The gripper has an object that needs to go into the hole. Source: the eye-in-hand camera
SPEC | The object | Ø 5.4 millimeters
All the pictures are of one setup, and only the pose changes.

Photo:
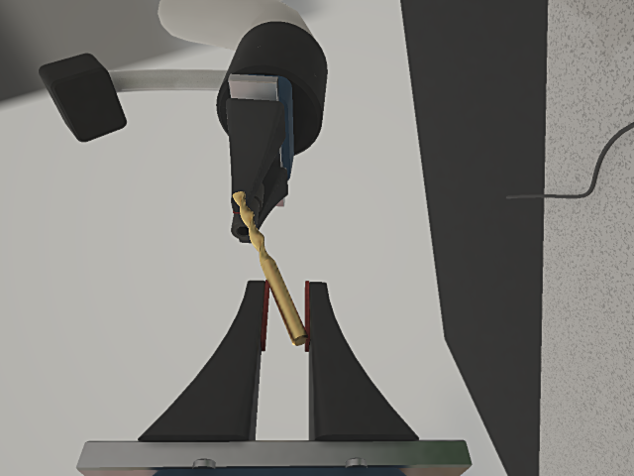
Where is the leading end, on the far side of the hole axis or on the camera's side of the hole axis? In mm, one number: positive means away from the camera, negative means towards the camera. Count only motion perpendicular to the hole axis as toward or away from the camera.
-24.1
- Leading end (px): (238, 194)
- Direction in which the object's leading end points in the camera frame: [-0.38, -0.68, 0.62]

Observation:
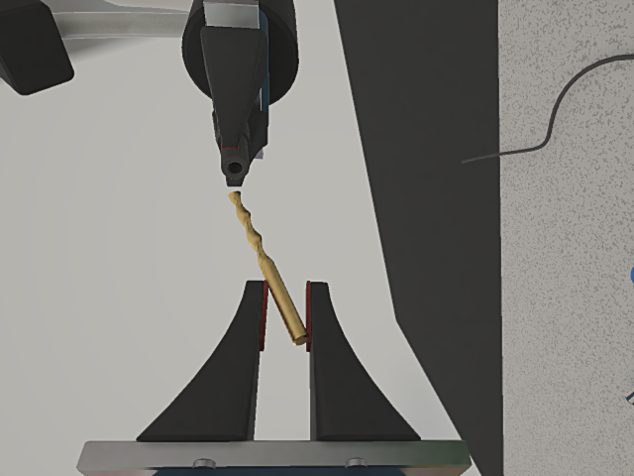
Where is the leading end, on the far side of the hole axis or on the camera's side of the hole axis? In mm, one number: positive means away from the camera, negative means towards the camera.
5.6
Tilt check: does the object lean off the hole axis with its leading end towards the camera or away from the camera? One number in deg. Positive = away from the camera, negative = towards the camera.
0
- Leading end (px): (234, 193)
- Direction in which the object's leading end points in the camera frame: [-0.41, -0.68, 0.61]

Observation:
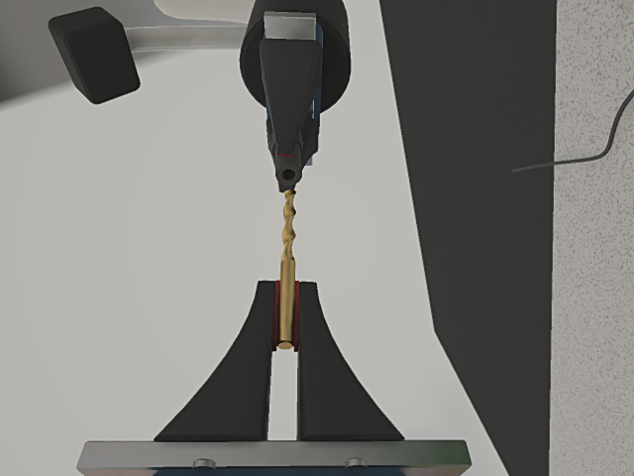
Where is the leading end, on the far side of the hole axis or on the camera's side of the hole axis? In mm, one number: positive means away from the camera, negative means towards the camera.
3.0
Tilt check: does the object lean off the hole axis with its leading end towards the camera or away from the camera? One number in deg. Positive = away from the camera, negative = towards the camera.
0
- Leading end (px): (290, 192)
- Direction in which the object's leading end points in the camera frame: [-0.03, -0.71, 0.70]

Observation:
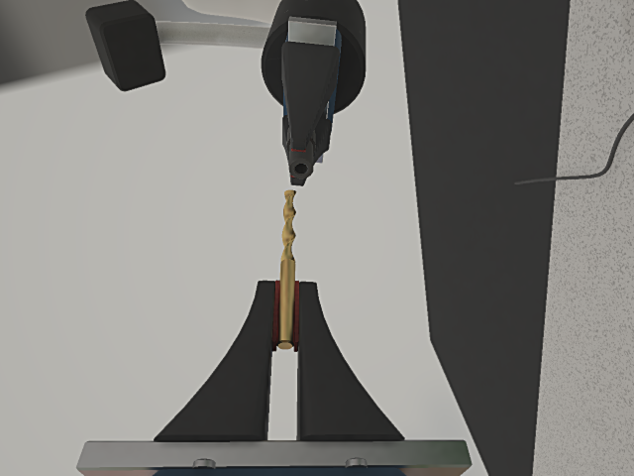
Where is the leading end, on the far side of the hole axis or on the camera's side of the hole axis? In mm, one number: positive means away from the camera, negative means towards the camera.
-3.3
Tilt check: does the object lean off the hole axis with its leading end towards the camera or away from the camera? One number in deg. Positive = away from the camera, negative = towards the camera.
0
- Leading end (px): (290, 192)
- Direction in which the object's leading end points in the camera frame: [-0.03, -0.71, 0.70]

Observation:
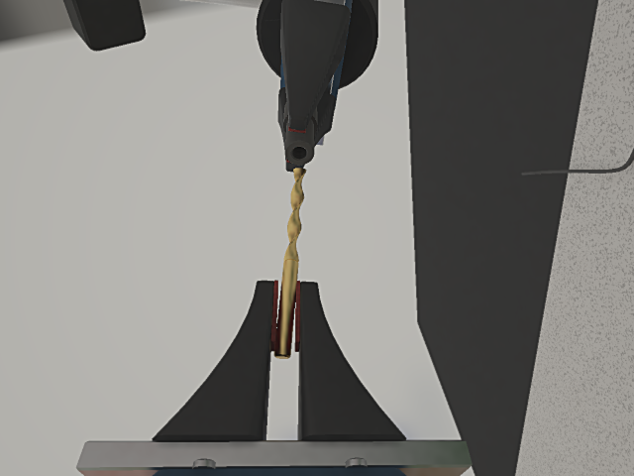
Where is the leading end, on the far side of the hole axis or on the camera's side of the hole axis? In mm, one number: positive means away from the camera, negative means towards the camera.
4.9
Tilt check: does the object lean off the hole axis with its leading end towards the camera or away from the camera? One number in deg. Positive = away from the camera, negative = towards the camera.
-14
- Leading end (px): (300, 169)
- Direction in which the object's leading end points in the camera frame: [0.06, -0.88, 0.47]

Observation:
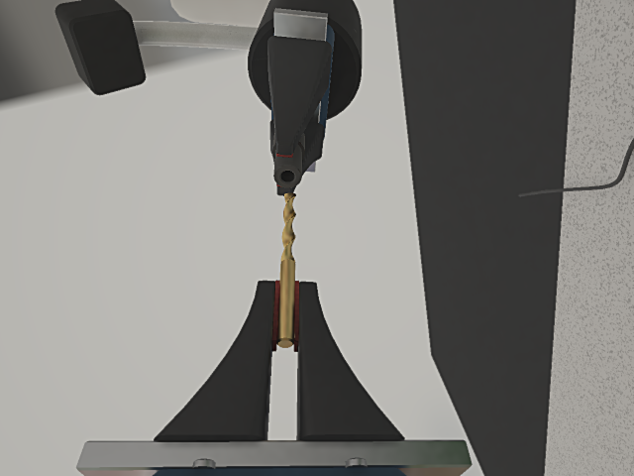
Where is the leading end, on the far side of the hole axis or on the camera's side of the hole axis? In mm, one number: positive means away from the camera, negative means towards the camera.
9.2
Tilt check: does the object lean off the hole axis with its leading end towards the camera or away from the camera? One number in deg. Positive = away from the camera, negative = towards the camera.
0
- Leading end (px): (290, 195)
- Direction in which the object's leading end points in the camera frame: [-0.03, -0.68, 0.73]

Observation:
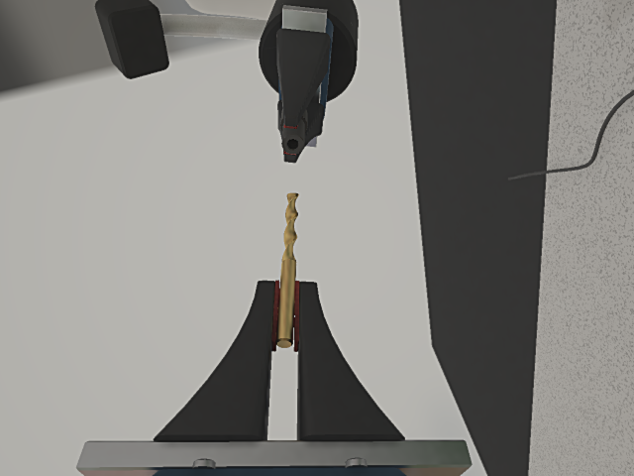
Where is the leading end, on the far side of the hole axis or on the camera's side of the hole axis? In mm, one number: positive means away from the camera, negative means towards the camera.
-0.9
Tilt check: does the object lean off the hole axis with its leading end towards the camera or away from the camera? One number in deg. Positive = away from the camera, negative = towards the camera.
1
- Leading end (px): (293, 194)
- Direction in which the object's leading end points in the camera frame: [-0.01, -0.69, 0.73]

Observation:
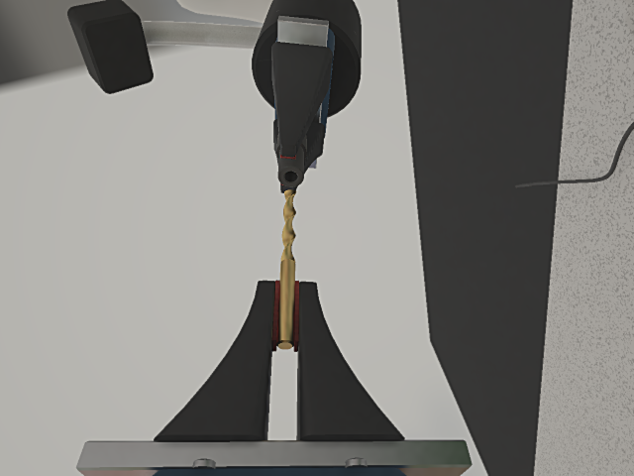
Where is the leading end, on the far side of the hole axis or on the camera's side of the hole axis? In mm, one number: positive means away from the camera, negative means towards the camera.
0.0
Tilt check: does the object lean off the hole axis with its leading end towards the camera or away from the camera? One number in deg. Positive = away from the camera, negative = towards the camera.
0
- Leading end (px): (290, 192)
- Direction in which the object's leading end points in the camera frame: [-0.03, -0.71, 0.70]
